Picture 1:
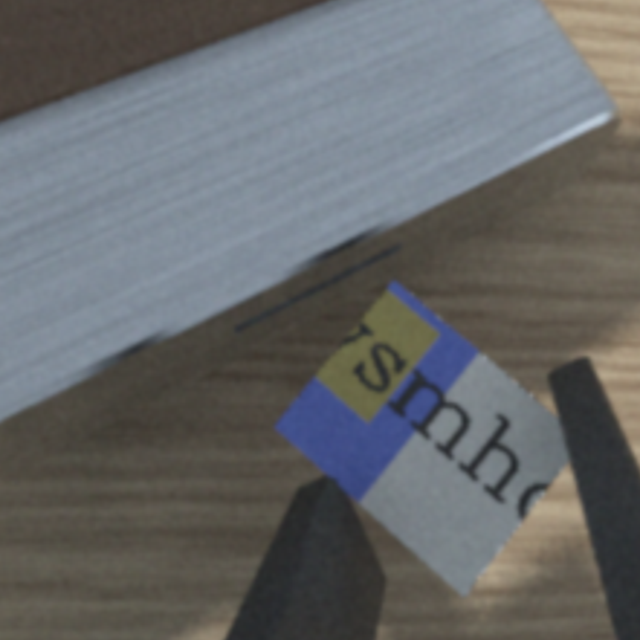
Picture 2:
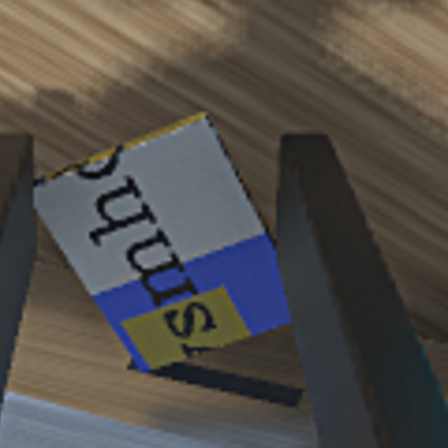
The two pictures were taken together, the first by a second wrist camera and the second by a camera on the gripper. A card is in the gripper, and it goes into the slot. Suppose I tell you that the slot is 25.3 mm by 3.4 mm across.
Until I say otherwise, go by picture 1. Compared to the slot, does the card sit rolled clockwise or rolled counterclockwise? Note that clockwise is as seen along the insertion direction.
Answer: counterclockwise
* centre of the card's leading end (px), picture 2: (224, 341)
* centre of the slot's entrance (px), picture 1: (321, 286)
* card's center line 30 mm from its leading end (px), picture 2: (121, 164)
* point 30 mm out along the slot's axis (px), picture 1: (433, 488)
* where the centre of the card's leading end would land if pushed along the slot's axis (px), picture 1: (304, 294)
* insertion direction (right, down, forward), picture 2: [0.15, 0.79, 0.59]
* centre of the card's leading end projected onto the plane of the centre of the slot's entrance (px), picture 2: (230, 383)

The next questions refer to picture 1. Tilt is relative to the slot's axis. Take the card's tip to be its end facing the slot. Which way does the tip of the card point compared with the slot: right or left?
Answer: Left

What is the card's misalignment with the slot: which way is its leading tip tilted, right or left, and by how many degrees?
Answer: Left, 19 degrees

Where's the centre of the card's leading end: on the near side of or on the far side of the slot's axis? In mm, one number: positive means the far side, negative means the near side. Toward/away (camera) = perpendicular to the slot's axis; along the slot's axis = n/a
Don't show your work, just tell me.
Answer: -0.6
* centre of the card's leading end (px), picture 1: (335, 352)
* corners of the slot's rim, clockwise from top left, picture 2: (135, 351), (304, 389), (296, 408), (125, 368)
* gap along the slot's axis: 8.9 mm
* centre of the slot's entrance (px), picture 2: (213, 379)
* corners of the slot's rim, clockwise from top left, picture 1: (234, 326), (403, 241), (399, 250), (234, 334)
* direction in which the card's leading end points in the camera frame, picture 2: [0.44, 0.79, 0.42]

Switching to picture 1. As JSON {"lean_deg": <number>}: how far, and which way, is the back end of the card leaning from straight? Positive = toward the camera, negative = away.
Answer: {"lean_deg": -4}

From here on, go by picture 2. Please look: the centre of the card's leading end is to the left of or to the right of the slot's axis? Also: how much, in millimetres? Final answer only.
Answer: right, 2.2 mm

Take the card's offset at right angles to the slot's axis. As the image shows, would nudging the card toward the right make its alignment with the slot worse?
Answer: Yes
